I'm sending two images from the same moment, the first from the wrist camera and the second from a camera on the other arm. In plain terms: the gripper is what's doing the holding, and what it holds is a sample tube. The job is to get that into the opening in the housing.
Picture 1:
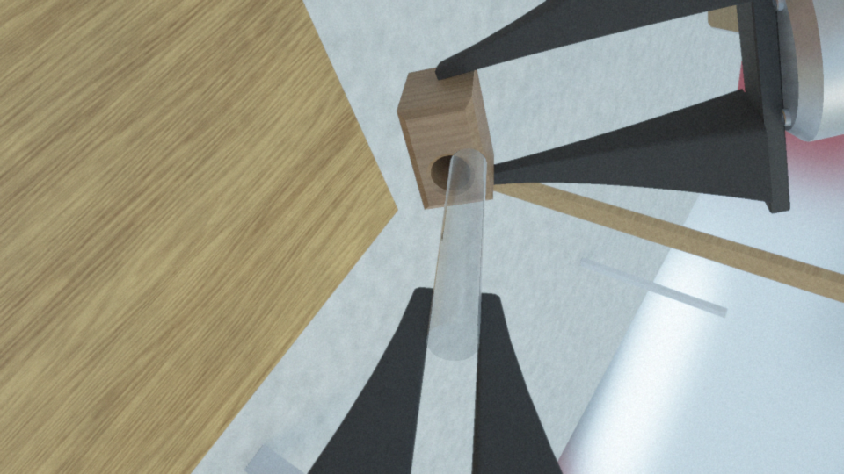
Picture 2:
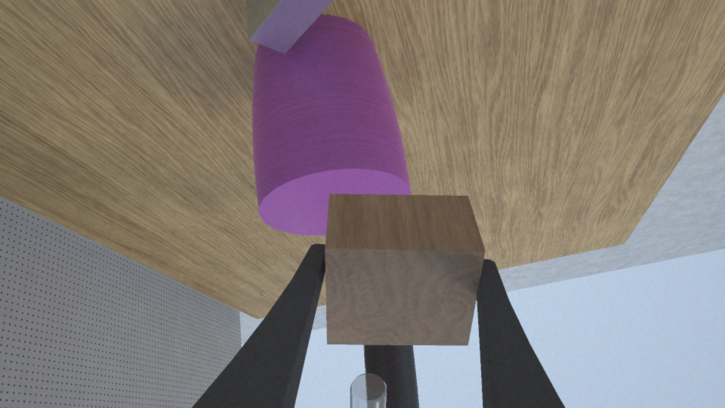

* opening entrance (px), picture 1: (450, 175)
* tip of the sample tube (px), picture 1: (468, 163)
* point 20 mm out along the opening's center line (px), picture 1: (446, 210)
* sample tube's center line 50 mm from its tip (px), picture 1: (458, 278)
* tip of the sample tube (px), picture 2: (368, 386)
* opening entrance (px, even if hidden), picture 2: (413, 320)
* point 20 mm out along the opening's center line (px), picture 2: (408, 369)
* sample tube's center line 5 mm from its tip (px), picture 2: (368, 398)
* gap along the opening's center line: 17 mm
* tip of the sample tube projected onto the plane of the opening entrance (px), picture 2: (370, 344)
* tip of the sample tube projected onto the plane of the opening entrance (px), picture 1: (470, 136)
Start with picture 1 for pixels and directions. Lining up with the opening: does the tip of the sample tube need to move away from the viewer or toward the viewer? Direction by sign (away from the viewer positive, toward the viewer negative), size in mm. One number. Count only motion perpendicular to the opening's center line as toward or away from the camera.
14
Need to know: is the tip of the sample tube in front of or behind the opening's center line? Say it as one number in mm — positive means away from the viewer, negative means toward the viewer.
-14
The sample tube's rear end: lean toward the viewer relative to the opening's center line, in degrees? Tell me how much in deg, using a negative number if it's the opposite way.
-1
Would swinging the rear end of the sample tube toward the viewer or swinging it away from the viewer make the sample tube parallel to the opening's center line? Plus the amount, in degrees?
toward, 1 degree
